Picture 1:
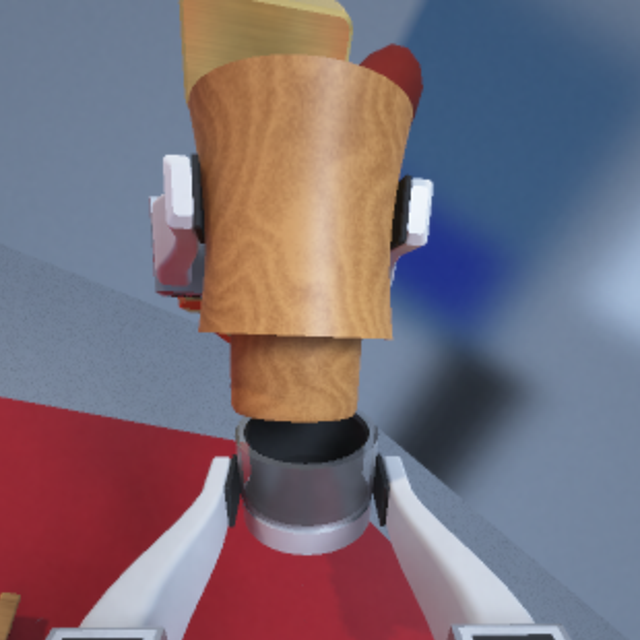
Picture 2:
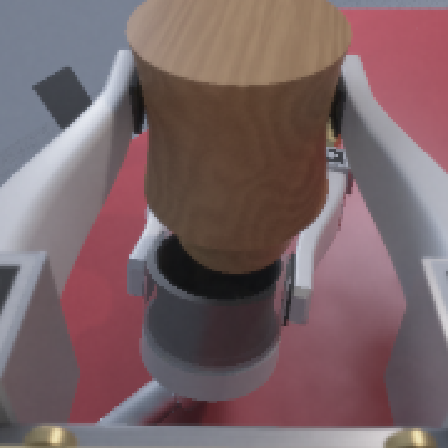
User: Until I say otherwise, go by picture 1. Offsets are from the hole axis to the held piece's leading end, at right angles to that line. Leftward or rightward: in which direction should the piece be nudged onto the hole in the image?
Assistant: Rightward

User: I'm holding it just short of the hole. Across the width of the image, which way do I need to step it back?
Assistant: To the right.

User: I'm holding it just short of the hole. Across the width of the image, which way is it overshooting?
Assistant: To the left.

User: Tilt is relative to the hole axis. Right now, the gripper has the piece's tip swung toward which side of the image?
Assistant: Left

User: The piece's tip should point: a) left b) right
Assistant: b

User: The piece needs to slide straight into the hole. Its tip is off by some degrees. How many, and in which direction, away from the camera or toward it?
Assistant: 18 degrees, toward the camera.

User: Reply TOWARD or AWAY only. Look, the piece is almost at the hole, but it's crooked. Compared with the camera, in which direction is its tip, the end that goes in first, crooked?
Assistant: TOWARD

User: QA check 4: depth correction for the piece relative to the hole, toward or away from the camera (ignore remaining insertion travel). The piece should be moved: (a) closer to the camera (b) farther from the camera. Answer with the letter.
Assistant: b
